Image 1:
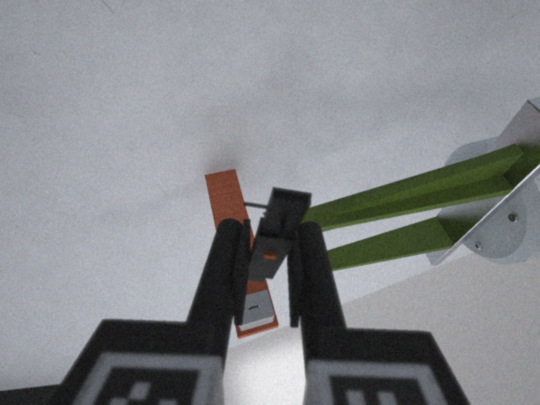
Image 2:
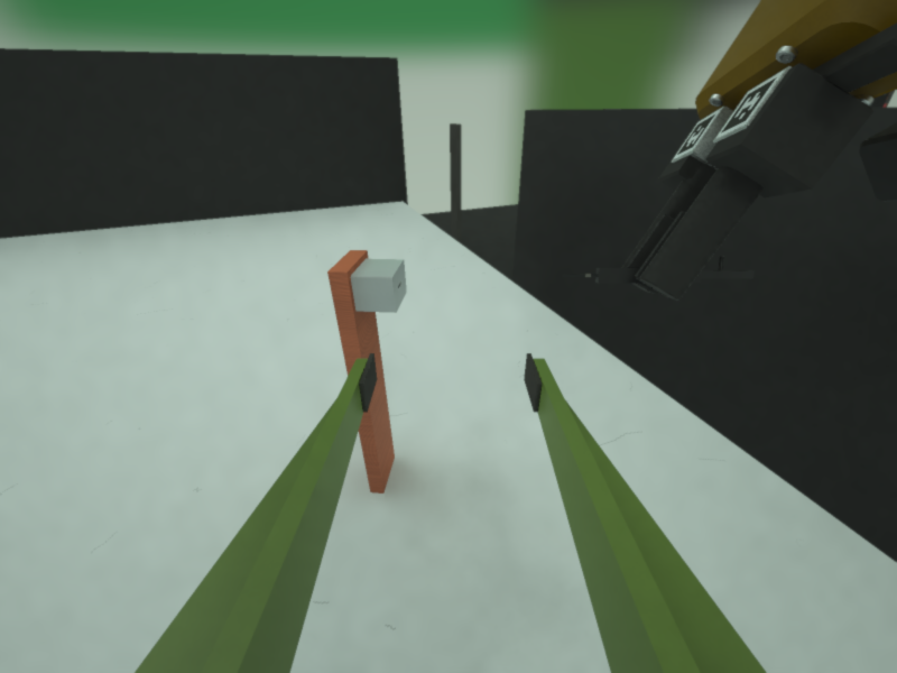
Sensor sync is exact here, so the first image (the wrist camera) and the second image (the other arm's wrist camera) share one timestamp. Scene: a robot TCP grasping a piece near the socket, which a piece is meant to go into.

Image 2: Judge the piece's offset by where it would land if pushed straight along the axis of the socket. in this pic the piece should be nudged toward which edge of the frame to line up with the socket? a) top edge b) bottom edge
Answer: b

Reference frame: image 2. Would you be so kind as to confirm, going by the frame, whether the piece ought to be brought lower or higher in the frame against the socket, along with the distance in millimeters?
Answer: Lower, 5.6 mm

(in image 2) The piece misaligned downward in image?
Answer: No

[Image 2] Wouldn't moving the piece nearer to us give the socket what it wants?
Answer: No

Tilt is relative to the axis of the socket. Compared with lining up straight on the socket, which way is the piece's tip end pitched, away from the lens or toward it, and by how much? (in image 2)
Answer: Away from the lens, 8°

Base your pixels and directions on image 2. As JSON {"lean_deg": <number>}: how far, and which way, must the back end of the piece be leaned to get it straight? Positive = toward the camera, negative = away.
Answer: {"lean_deg": -8}

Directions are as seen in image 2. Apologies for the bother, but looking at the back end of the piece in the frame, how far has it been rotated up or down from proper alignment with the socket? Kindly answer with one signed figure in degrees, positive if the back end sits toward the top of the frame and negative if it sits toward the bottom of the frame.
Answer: +2°
